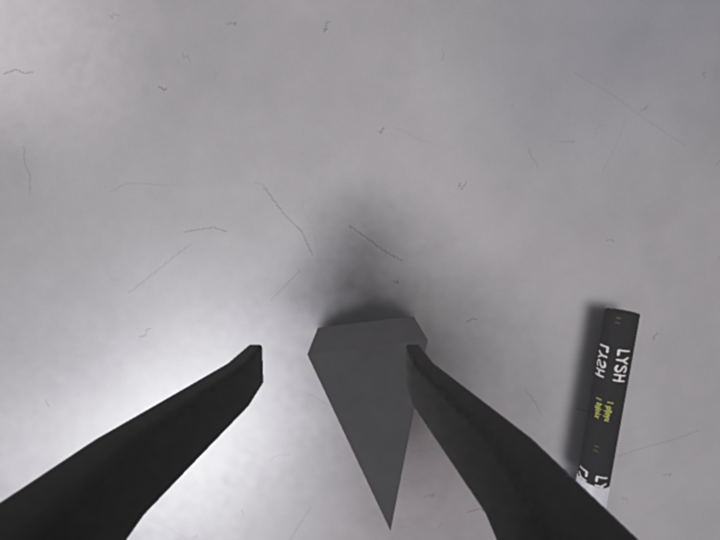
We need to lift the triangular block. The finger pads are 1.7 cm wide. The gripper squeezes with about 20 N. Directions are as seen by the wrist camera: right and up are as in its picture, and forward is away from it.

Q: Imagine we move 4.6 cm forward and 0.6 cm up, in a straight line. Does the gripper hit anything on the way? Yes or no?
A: Yes

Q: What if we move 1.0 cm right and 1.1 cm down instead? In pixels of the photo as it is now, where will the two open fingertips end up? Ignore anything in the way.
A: (285, 392) and (428, 392)

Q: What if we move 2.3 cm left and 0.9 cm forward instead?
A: (216, 359) and (351, 359)

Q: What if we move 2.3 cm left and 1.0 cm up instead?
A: (206, 340) and (349, 340)

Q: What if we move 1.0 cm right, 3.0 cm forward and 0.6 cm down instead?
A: (299, 361) and (418, 361)
